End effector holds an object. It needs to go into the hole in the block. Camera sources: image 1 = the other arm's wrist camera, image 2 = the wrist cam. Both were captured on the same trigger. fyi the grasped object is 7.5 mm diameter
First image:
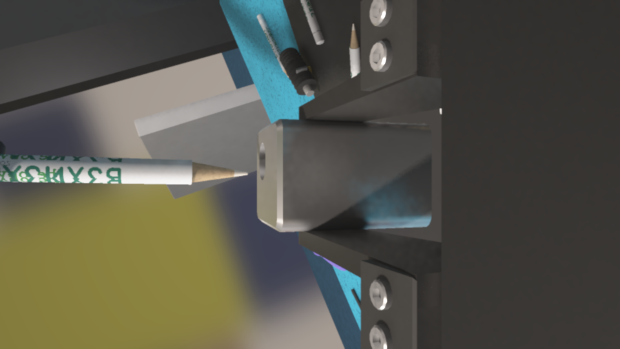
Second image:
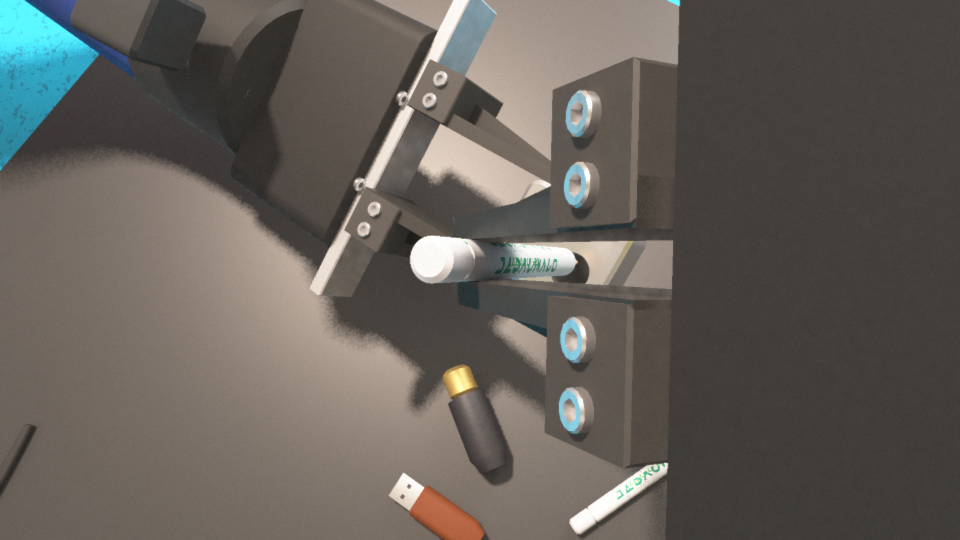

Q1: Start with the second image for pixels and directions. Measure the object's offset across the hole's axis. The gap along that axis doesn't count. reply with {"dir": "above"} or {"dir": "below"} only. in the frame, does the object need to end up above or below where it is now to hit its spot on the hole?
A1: {"dir": "below"}
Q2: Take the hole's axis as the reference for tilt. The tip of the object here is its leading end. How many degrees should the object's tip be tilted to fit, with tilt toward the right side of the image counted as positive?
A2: -2°
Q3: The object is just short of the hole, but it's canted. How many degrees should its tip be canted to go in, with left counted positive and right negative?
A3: +2°
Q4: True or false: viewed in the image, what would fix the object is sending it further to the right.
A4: False
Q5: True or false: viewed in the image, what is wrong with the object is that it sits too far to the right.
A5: True
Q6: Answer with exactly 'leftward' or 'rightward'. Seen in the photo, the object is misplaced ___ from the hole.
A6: rightward
